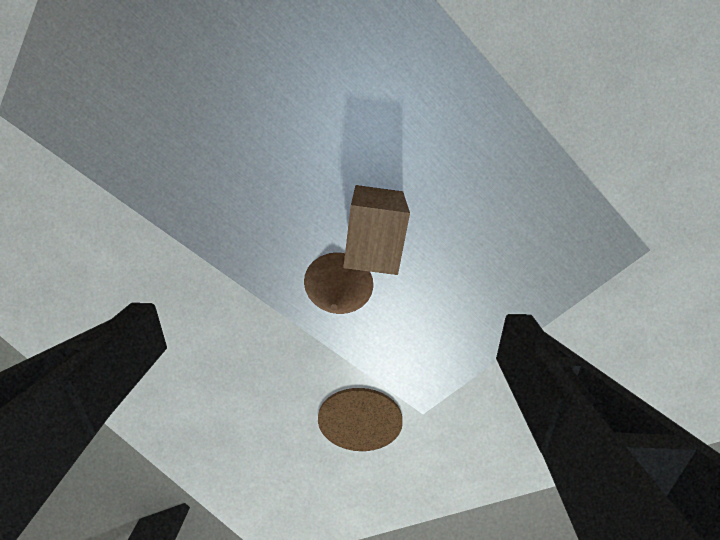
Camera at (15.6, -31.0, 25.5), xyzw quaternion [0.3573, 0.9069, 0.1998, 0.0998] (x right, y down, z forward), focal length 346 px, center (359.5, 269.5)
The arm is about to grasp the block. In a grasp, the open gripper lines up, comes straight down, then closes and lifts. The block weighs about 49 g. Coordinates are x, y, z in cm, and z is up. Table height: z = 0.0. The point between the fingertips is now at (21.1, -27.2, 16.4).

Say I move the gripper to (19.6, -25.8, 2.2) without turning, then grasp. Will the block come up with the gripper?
Yes.

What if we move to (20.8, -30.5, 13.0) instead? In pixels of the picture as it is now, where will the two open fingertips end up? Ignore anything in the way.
(140, 216) and (424, 222)

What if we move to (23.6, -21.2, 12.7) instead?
(279, 386) and (500, 394)

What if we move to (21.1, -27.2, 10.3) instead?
(232, 252) and (457, 258)
